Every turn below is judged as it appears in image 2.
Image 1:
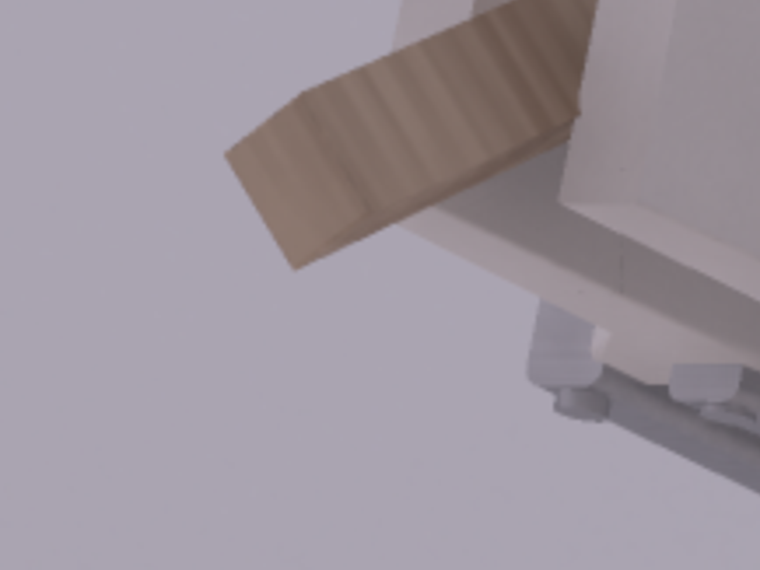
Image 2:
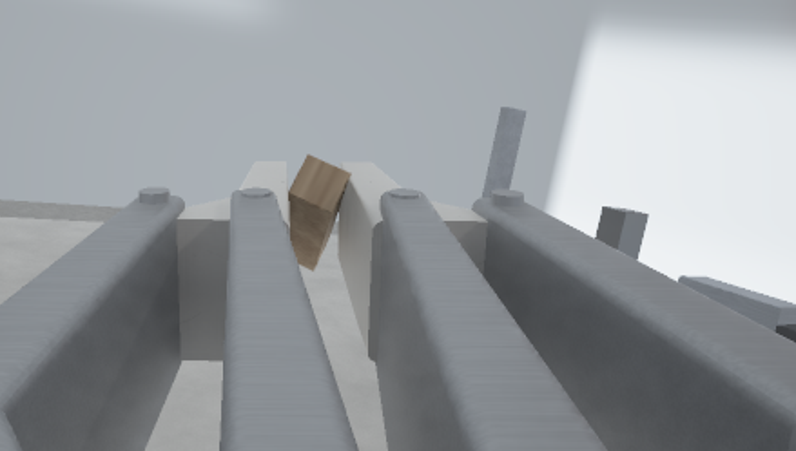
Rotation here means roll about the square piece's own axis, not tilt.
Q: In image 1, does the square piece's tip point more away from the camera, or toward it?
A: Toward

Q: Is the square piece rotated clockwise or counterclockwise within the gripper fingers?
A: Clockwise

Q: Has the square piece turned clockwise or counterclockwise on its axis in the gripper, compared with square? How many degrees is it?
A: 25.8 deg clockwise
